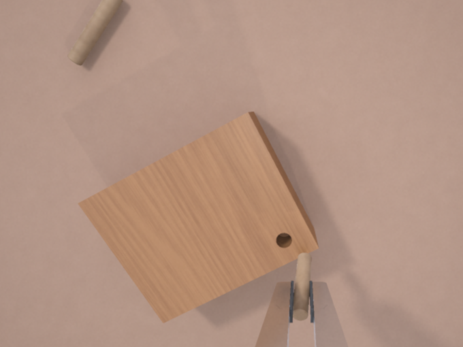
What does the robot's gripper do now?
Swing the held peg's rear end 7 deg right and 18 deg to the near side, pivoting on its tip. Shift the held peg 0.007 m left and 0.006 m to the near side. Then push it straight in.
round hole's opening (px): (283, 240)
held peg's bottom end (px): (304, 257)
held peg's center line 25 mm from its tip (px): (300, 308)
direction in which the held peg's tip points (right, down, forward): [0.06, -0.60, 0.80]
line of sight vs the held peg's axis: 40 deg
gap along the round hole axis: 0.003 m
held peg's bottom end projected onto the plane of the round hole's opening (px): (304, 254)
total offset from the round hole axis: 0.009 m
